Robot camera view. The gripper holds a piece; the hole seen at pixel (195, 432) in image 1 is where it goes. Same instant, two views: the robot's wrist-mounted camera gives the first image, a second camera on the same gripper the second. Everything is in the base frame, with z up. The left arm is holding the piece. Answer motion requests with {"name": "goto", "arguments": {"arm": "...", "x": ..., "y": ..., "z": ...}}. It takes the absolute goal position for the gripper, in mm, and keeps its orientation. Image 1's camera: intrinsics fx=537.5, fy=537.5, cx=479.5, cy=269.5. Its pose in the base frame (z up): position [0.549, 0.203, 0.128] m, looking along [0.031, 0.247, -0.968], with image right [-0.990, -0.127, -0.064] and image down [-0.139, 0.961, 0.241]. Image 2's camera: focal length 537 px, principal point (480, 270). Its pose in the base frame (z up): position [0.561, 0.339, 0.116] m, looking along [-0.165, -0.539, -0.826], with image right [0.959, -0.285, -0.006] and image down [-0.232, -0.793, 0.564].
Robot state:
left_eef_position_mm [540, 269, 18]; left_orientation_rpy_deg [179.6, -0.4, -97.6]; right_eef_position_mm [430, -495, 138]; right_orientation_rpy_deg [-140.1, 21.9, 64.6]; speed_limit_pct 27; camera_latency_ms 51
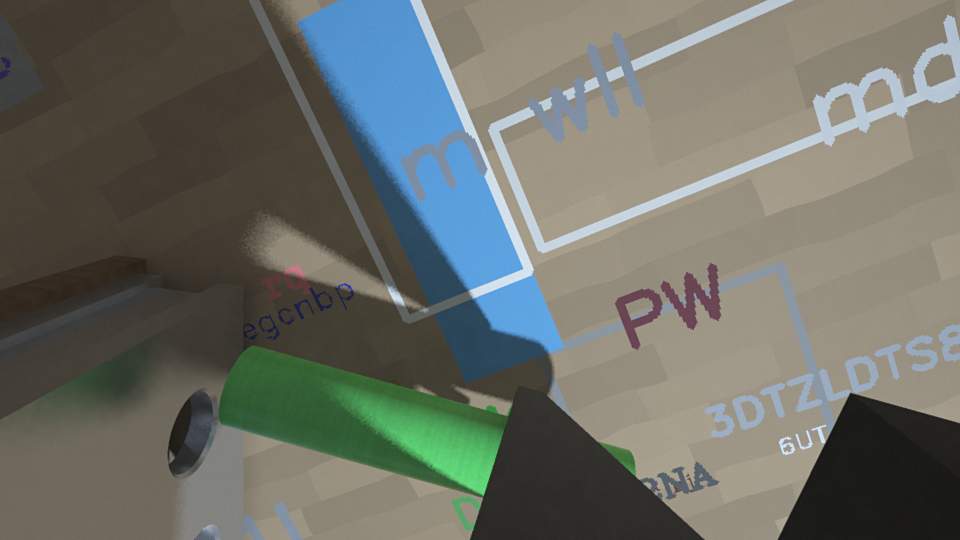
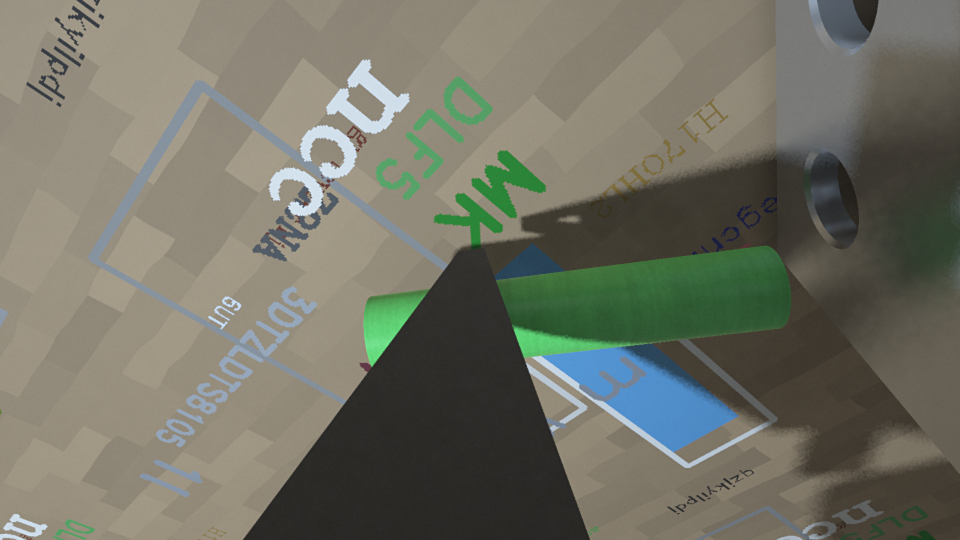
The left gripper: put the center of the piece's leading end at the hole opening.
{"name": "goto", "arguments": {"arm": "left", "x": 552, "y": 284, "z": 15}}
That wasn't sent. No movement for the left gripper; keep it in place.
{"name": "goto", "arguments": {"arm": "left", "x": 540, "y": 269, "z": 18}}
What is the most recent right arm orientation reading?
[-140.1, 21.9, 64.6]
